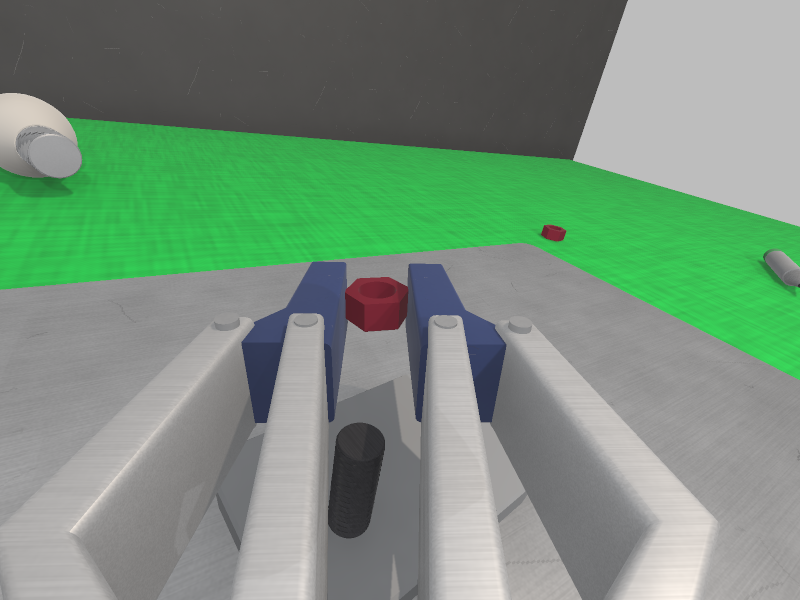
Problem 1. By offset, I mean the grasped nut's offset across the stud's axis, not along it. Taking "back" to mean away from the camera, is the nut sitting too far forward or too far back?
too far back
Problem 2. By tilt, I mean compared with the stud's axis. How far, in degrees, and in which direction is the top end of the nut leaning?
6.6° to the left
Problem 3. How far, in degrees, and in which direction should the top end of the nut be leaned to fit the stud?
6.6° to the right
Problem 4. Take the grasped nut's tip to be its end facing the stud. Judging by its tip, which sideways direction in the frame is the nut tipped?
Right
